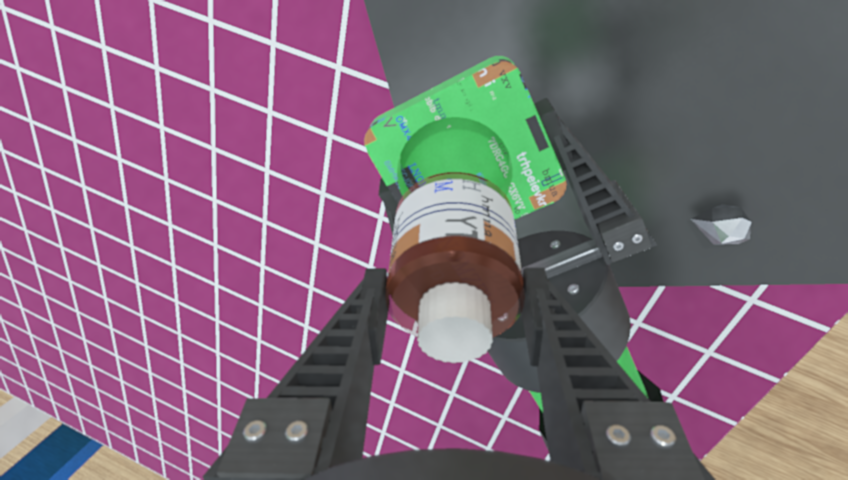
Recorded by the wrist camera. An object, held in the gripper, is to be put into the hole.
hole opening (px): (454, 174)
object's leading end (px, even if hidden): (454, 217)
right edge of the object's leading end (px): (506, 216)
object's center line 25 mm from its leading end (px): (454, 266)
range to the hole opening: 20.2 cm
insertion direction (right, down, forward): [0.04, -0.45, 0.89]
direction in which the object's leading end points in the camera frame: [0.03, -0.66, 0.75]
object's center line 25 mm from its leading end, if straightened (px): (454, 250)
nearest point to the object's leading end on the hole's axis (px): (454, 198)
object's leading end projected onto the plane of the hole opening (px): (454, 191)
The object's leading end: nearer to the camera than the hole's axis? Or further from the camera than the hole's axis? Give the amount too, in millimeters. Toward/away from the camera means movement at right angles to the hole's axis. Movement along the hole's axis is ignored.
6.9 mm further
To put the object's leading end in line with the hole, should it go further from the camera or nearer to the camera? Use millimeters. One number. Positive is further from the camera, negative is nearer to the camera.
-6.9
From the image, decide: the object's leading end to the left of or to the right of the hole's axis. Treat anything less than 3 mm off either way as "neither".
neither
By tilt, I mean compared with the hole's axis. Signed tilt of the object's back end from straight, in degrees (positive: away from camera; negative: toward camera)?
+15°
